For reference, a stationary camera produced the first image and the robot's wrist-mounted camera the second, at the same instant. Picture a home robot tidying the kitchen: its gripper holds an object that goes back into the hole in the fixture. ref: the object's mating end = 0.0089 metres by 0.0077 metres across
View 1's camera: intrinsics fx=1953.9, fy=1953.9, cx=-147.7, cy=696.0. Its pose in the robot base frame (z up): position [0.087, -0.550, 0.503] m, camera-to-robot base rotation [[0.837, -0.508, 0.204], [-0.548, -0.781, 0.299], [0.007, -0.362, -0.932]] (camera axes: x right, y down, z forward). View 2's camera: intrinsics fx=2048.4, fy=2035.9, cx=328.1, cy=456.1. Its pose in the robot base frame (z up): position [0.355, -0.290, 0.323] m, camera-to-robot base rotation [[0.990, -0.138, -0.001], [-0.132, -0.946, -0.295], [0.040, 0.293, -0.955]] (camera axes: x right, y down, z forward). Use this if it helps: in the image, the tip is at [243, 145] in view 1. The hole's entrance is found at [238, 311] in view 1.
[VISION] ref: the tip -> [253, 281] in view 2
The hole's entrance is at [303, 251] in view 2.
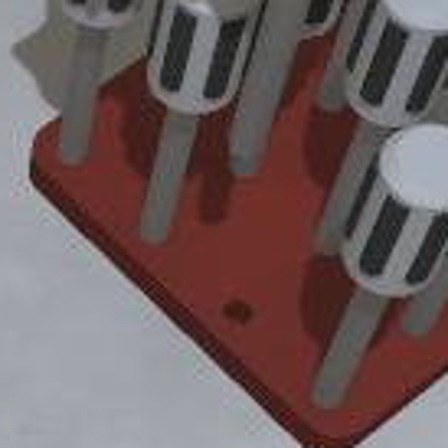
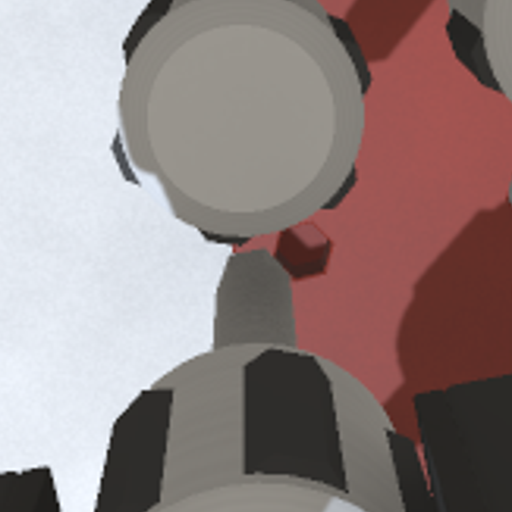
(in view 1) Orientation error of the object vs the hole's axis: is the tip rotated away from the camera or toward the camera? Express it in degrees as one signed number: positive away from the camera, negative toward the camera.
0
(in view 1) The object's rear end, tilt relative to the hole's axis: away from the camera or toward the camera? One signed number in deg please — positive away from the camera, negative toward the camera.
0
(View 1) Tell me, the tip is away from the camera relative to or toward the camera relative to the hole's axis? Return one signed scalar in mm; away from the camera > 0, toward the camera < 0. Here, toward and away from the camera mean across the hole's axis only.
1.8
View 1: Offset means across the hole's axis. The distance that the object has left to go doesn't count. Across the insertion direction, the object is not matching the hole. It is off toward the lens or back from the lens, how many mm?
Back from the lens, 1.8 mm.
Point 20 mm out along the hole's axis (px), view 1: [251, 272]
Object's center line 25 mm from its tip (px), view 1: [262, 82]
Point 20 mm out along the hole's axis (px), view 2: [307, 278]
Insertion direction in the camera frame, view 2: [-0.04, -0.29, 0.96]
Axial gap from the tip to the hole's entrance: 69.6 mm
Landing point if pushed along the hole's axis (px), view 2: [251, 185]
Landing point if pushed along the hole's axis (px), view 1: [197, 293]
